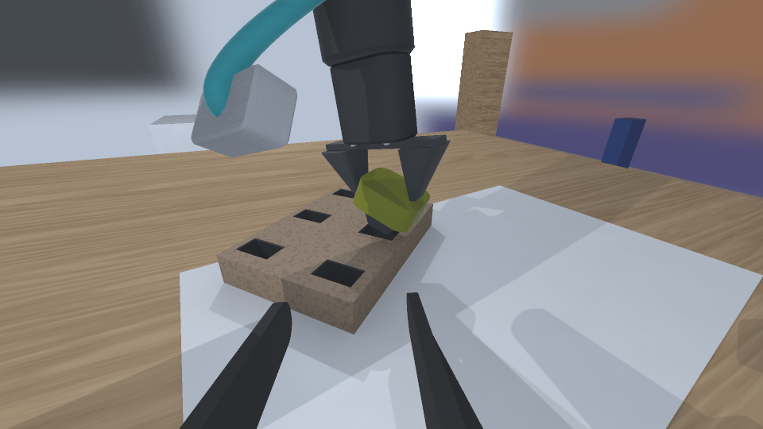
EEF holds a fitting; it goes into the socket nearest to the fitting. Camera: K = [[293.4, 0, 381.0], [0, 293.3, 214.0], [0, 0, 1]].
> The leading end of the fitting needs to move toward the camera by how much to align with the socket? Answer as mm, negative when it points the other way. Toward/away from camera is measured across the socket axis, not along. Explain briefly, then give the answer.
Bottom at (379, 226), socket at (379, 231)
Gap along the axis ≈ 4.8 mm
Pushed straight in, it lands at (379, 231)
Its miss has a component of 0.1 px away from the camera
Scale that way ≈ 0.49 px/mm
Offset = 0.1 / 0.49 = 0.2 mm
Answer: +0.2
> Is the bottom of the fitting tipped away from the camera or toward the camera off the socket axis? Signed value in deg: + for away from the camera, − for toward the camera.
+10
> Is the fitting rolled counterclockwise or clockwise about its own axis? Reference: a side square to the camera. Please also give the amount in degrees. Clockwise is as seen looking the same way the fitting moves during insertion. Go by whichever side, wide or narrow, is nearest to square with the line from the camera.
15° clockwise
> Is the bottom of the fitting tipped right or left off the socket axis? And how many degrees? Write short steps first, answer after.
Bottom at (379, 226)
30 mm back along its center line: (390, 202)
If it were straight, that would be at (379, 198)
The difference has a component of 10.4 px right
At about 1.09 px/mm, that's 10.4 / 1.09 = 9.5 mm
Its rear end leans asin(9.5 / 30) = 18° that way, so its bottom points left
Answer: 18° left
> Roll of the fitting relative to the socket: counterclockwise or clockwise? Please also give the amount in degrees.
1° clockwise
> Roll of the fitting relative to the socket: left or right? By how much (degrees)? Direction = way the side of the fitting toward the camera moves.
1° left
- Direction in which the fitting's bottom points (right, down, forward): [-0.32, 0.78, 0.54]
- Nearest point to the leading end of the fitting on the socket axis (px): (379, 227)
